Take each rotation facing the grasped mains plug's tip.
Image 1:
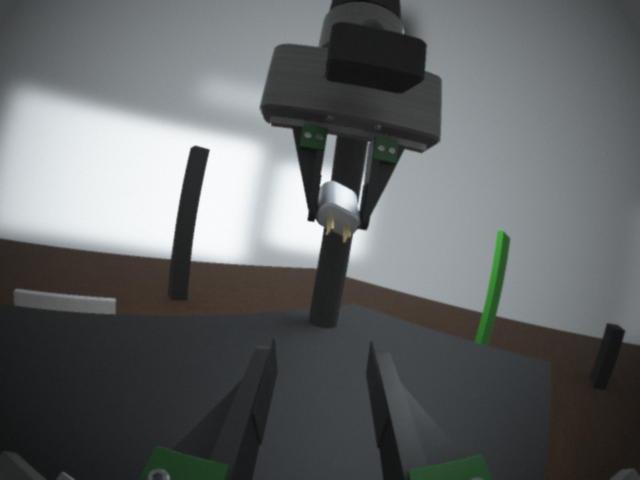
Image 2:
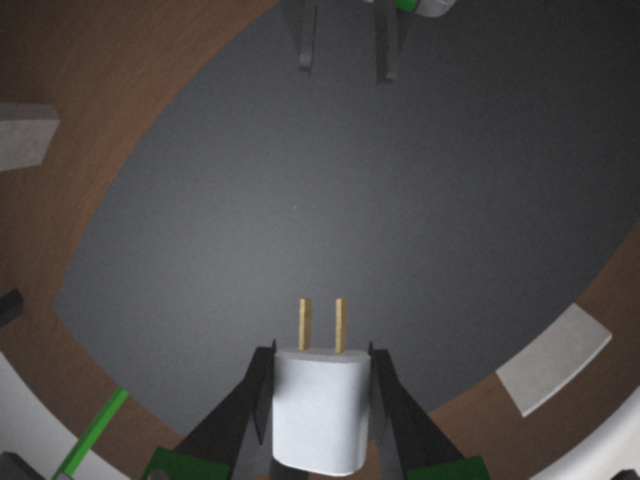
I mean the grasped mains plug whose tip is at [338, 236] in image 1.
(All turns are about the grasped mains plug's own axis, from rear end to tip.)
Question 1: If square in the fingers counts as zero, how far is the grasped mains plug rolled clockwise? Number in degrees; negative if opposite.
20
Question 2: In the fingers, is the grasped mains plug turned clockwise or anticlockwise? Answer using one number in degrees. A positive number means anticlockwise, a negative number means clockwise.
-20
